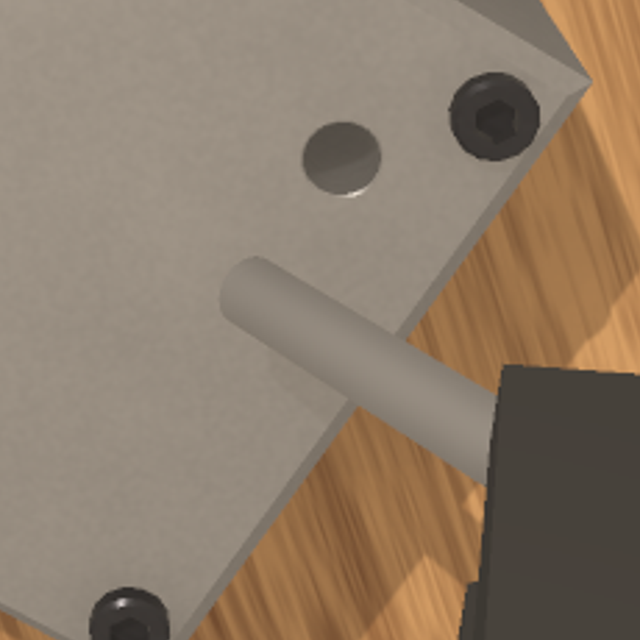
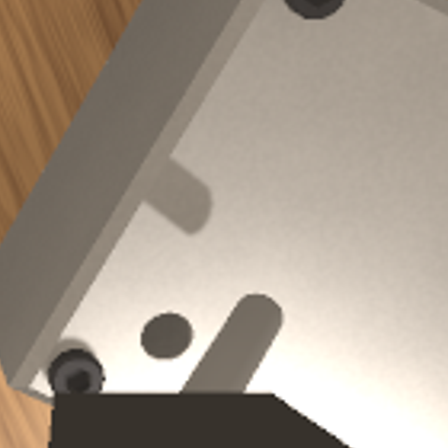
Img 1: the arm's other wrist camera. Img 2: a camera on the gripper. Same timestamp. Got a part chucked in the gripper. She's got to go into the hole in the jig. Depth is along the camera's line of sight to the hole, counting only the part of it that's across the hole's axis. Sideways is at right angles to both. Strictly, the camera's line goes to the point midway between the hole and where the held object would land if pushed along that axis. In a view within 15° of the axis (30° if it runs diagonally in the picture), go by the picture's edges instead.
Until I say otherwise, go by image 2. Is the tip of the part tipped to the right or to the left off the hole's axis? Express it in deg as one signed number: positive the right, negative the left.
+27
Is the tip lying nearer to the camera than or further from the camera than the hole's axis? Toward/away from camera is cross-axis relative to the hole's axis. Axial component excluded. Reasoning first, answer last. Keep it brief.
Image 2: tip at [260, 313], hole at [166, 336]
Image 1: tip at [244, 287], hole at [342, 159]
Let g be the gap along the axis, d the offset away from image 2's camera, and s the offset to the right in image 2
s ≈ 9.8 mm
In image 2 it looks 3.0 mm out along the axis: 0.5 g + 0.86 d - 0.05 s = 3.0
In image 1 it looks 6.9 mm out along the axis: 0.38 g - 0.88 d + 0.27 s = 6.9
Solving: g = 8.8 mm, d = -1.0 mm
Final answer: Nearer
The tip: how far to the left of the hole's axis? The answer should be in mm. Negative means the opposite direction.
-9.8
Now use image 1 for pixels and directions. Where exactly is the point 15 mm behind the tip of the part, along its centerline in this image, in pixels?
[381, 372]
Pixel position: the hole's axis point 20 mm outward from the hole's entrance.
[374, 275]
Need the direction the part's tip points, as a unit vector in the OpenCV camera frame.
[-0.53, -0.26, 0.81]
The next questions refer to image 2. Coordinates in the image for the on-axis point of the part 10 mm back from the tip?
[236, 352]
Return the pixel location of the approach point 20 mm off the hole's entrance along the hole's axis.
[223, 421]
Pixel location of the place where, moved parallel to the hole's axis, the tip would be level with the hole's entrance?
[233, 281]
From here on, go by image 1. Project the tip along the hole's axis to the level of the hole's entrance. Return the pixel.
[237, 237]
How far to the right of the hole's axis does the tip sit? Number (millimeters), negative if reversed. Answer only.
-8.8
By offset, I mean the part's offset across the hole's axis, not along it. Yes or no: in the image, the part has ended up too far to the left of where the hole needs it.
Yes
